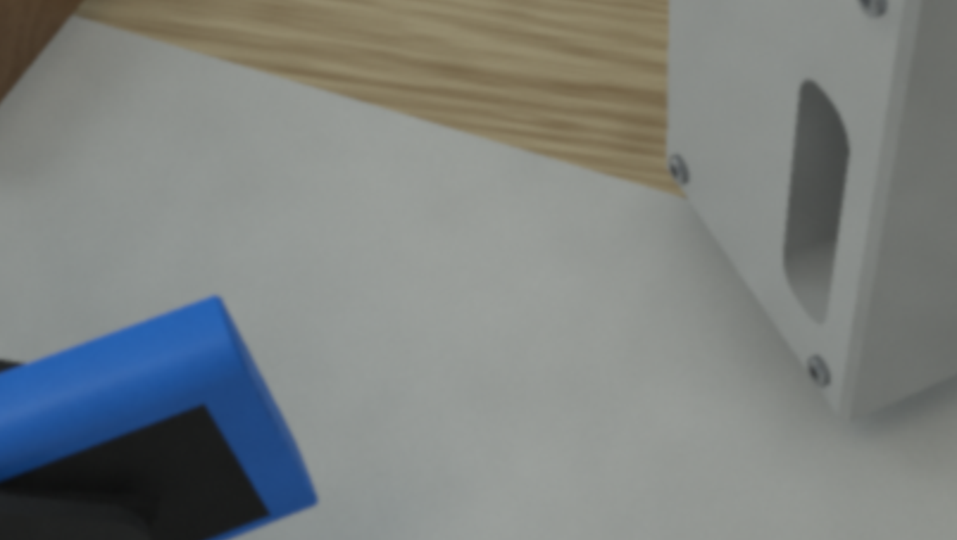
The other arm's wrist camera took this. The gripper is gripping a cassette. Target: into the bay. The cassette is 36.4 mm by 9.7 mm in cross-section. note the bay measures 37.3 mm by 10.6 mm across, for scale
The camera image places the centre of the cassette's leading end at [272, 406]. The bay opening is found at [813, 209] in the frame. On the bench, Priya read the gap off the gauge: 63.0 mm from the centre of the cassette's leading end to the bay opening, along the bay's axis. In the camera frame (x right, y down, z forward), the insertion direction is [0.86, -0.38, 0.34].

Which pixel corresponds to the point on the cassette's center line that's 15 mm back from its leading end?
[130, 460]

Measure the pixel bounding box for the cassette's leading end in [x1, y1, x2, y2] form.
[220, 296, 318, 502]

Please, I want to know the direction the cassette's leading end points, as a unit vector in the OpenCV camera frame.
[0.90, -0.37, 0.22]

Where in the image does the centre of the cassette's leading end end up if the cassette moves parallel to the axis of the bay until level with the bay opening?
[796, 196]

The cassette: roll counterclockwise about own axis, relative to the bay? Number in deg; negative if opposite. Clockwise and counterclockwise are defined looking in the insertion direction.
-5

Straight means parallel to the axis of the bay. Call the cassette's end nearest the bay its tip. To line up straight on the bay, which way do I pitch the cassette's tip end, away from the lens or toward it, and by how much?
Away from the lens, 7°

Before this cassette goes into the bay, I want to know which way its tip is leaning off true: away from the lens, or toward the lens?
Toward the lens

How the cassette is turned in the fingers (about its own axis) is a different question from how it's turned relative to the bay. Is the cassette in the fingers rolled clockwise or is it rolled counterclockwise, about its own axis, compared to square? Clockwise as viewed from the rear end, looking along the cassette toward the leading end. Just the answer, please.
Clockwise

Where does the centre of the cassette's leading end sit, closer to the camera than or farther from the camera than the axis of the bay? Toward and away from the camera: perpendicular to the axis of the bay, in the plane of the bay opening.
Farther

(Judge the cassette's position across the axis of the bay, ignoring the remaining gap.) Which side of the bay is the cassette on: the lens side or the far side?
the far side

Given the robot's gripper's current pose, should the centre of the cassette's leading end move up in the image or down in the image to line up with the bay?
Down

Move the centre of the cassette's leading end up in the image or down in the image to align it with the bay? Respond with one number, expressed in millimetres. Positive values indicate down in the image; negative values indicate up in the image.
2.1
